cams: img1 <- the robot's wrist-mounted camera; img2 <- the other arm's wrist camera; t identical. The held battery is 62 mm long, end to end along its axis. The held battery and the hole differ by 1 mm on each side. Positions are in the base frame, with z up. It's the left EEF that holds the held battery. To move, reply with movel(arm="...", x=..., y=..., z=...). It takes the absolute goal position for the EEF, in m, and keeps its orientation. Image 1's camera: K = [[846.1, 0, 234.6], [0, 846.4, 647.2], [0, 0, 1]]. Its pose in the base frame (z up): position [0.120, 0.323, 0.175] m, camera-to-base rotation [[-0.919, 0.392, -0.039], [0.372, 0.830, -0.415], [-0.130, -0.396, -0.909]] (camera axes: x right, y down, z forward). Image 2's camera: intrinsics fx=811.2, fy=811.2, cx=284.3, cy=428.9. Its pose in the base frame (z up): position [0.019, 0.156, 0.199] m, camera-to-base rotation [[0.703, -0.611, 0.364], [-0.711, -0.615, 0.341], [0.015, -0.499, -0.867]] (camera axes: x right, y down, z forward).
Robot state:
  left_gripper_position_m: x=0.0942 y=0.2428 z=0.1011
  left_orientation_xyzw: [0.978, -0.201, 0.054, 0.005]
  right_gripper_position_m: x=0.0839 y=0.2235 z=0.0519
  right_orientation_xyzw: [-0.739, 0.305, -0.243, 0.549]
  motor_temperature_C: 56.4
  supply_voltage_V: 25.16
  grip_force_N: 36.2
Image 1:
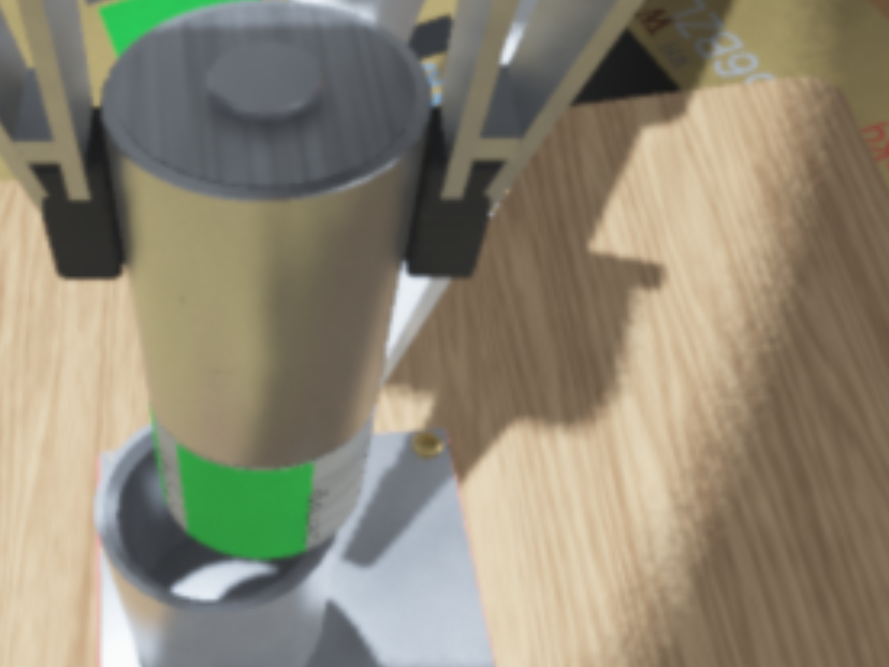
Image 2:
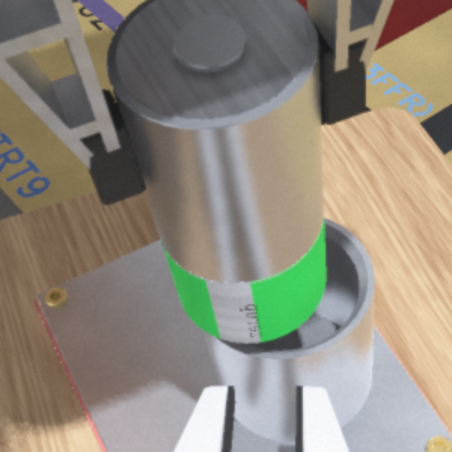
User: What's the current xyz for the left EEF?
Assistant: x=0.0942 y=0.2428 z=0.1011
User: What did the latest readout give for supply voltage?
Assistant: 25.16 V
